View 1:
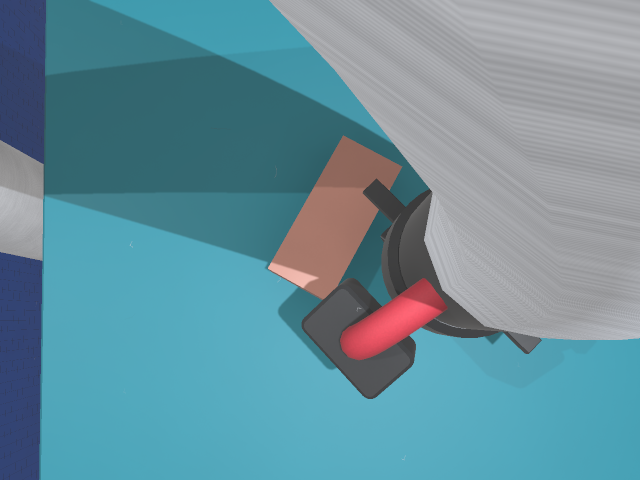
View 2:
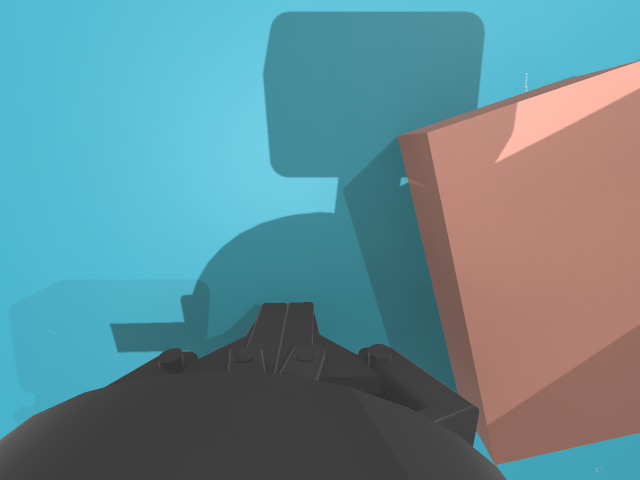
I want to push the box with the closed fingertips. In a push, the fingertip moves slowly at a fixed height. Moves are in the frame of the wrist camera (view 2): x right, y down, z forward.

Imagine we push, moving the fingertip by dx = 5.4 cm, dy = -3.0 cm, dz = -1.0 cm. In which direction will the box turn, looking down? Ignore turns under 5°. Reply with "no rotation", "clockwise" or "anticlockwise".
clockwise

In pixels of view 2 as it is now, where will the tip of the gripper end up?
[492, 240]

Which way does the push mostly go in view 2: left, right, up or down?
right

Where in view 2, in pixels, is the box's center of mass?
[523, 285]

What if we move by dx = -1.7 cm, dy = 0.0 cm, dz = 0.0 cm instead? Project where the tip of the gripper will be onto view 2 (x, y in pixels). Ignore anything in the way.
[232, 341]

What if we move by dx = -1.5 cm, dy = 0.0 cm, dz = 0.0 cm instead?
[238, 341]
